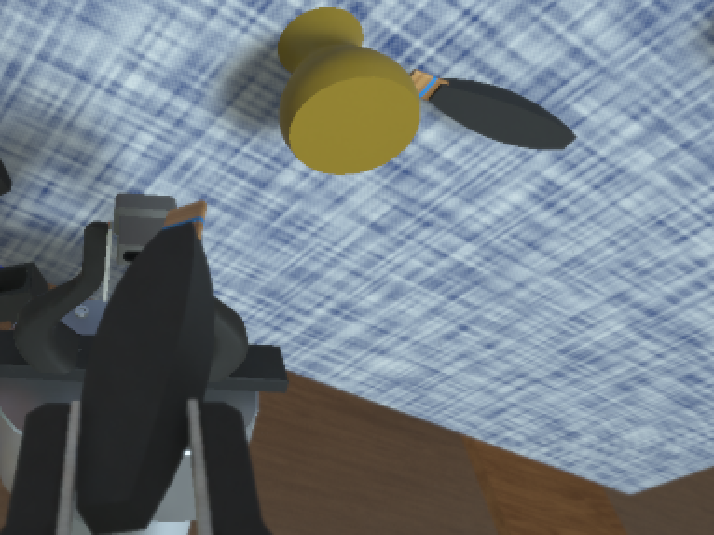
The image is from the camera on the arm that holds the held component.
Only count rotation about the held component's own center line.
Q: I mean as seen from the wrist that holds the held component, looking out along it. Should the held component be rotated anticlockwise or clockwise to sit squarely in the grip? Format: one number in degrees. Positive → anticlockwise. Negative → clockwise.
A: -25
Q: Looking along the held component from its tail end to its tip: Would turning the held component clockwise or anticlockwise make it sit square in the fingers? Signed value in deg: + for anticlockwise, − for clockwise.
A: -25
